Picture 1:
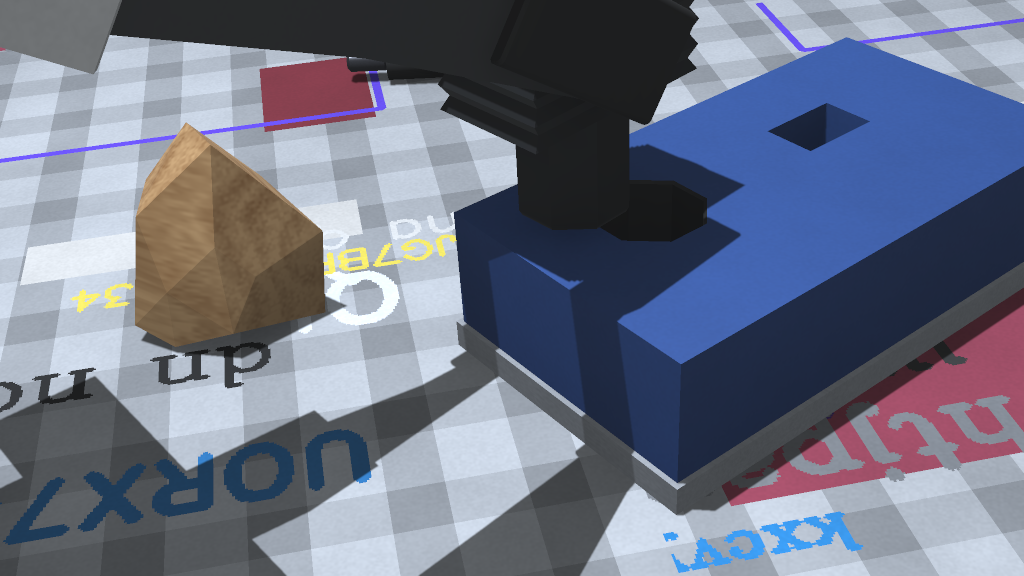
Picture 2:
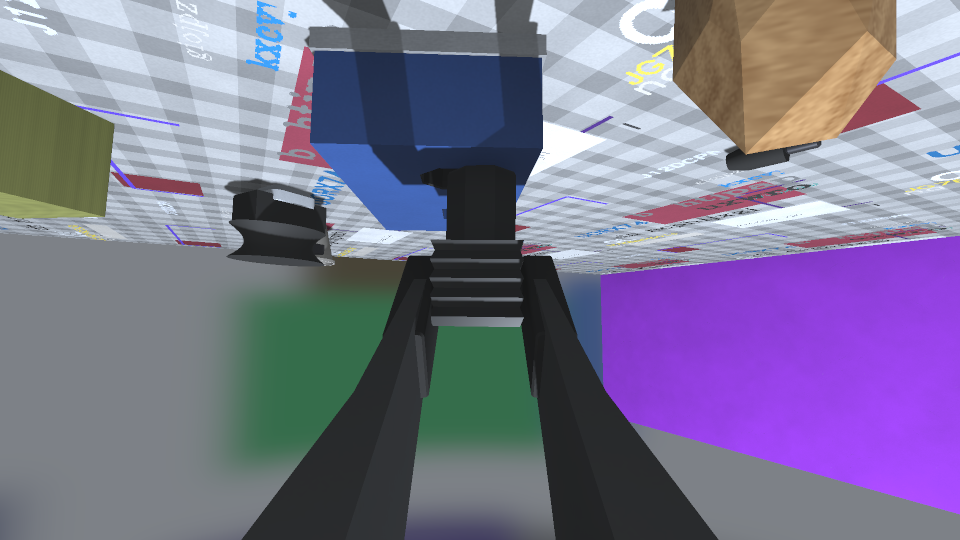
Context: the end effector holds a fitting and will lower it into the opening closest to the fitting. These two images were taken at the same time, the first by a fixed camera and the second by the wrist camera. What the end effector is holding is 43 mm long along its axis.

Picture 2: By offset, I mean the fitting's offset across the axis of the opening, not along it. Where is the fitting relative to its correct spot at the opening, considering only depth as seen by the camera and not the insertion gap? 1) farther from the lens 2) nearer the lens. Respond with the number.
2

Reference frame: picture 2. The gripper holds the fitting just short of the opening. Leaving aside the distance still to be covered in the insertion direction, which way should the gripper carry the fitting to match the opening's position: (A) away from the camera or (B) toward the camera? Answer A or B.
A

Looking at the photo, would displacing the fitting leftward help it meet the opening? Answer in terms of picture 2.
Yes
